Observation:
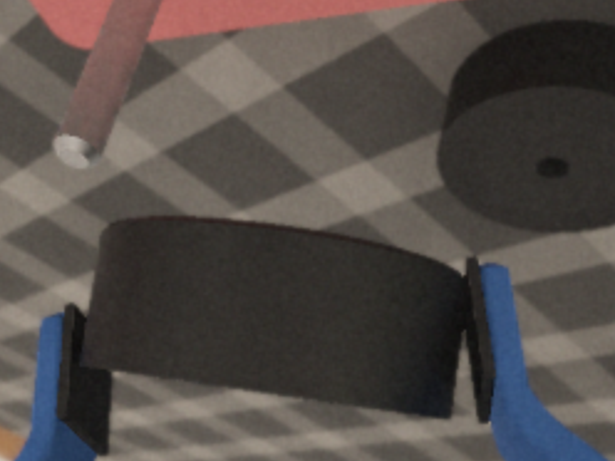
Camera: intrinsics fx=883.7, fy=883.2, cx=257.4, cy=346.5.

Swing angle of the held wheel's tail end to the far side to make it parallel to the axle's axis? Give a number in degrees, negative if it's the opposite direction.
-19
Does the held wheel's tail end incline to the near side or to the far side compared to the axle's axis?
far side
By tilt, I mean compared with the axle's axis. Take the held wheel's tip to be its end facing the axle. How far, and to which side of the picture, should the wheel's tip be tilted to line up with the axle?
10° to the right
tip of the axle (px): [73, 159]
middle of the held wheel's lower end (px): [284, 259]
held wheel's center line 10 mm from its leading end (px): [273, 332]
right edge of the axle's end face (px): [88, 164]
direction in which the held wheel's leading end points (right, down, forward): [0.15, -0.99, 0.05]
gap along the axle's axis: 9.0 mm
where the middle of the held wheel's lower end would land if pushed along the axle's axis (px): [298, 205]
